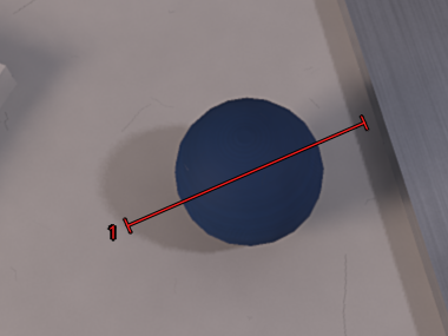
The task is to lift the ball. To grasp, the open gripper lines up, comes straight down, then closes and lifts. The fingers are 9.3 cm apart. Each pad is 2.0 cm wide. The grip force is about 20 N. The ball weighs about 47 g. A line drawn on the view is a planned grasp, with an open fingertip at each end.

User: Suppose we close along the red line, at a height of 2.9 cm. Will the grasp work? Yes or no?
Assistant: Yes
